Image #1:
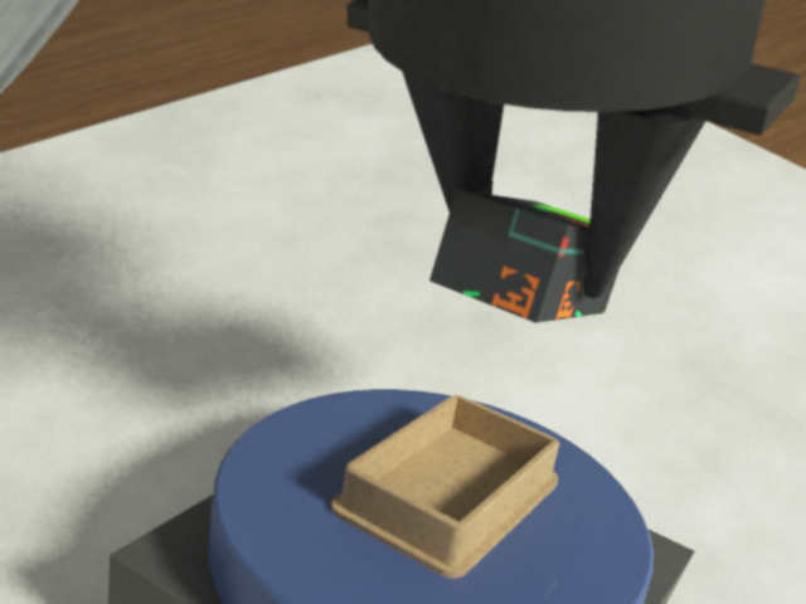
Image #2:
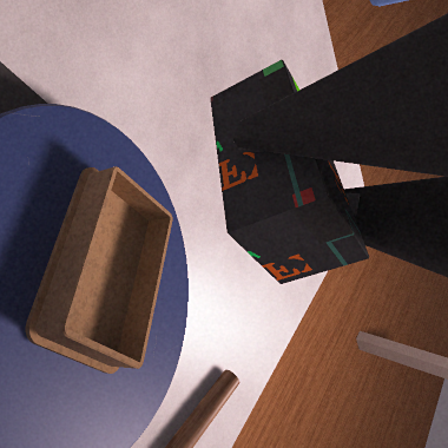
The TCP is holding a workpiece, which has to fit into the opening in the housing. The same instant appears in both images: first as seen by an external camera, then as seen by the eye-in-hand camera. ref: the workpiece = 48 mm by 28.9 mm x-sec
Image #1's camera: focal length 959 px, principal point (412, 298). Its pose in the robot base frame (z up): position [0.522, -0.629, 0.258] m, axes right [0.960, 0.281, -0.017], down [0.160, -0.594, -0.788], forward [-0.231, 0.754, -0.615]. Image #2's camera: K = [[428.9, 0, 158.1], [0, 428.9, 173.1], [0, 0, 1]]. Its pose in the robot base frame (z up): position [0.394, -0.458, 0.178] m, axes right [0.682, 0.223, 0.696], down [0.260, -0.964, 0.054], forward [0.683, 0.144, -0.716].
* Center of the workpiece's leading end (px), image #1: (521, 298)
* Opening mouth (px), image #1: (458, 452)
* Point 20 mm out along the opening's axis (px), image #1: (472, 383)
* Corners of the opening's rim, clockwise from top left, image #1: (352, 466), (457, 396), (553, 440), (459, 522)
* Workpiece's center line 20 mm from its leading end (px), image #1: (545, 223)
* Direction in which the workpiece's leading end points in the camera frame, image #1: [-0.28, 0.94, 0.19]
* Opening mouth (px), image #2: (128, 263)
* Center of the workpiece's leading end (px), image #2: (242, 185)
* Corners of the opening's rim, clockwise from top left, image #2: (117, 170), (170, 217), (140, 362), (68, 329)
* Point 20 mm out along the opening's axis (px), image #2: (182, 257)
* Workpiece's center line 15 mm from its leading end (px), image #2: (293, 164)
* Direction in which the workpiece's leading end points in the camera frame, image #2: [-0.82, 0.39, 0.43]
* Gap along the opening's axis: 36.7 mm
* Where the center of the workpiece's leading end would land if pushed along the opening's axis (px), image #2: (141, 205)
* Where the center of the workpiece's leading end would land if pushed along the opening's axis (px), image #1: (494, 423)

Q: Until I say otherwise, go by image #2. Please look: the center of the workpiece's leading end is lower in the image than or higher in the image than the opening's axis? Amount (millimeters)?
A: Higher, 17.2 mm

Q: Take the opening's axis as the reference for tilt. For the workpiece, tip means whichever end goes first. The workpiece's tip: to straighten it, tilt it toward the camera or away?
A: Away, by 8°.

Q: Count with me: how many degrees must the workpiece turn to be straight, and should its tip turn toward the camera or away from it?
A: 8 degrees, away from the camera.

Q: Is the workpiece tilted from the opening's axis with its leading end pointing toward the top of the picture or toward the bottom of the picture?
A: Down

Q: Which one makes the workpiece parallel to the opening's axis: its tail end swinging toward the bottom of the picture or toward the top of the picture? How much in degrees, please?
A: Down, 12°

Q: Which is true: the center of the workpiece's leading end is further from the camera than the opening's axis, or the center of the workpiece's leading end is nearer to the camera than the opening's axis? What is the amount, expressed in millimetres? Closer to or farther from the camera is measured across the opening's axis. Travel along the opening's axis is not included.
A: Further, 10.4 mm

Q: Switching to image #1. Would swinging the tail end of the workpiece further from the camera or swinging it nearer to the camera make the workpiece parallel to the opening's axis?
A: Nearer

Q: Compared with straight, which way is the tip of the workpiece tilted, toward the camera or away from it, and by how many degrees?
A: Toward the camera, 13°

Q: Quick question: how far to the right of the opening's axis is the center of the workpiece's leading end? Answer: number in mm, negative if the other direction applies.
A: 7.5
